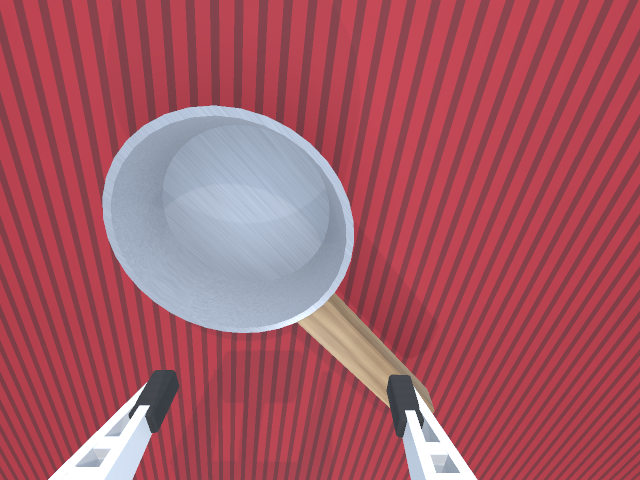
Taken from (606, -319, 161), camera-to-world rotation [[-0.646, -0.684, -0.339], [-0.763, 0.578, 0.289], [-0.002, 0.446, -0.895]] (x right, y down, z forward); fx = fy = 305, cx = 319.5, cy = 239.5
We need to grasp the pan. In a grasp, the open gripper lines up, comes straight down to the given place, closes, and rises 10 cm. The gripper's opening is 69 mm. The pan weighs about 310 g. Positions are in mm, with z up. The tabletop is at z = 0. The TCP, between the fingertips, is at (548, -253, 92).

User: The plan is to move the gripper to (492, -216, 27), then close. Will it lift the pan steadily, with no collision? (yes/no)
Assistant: no

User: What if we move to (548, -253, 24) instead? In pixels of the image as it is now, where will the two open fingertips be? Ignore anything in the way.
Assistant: (231, 268) and (362, 271)

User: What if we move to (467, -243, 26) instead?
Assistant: (316, 364) and (426, 366)
